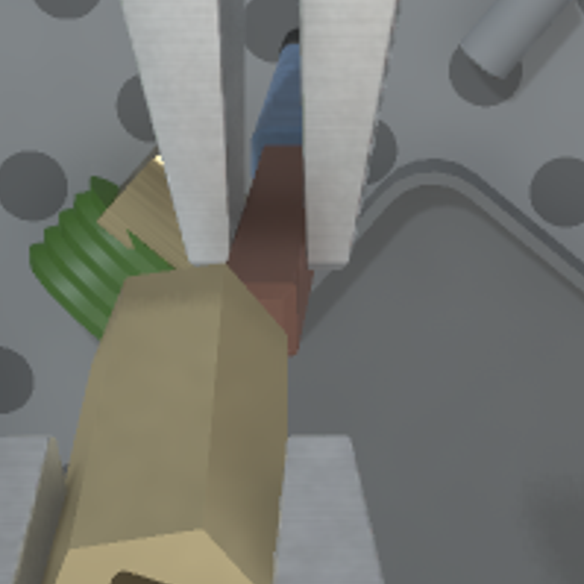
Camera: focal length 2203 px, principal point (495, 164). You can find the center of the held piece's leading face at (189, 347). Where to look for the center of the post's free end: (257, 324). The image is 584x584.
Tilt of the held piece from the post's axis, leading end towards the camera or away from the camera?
away

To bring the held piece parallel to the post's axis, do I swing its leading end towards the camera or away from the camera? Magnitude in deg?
2 deg towards

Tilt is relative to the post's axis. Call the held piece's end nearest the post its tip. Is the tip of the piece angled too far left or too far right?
Too far left

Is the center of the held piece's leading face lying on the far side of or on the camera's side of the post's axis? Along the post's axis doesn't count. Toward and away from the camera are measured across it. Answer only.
camera's side

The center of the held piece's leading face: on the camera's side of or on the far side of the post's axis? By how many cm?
0.5 cm to the camera's side

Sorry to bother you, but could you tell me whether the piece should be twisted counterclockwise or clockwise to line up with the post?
Counterclockwise

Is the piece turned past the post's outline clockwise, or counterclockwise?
clockwise
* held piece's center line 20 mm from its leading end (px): (176, 464)
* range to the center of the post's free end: 18.0 cm
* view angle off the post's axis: 22 deg
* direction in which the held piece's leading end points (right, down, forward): [-0.09, -0.28, 0.95]
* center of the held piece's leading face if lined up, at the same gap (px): (229, 429)
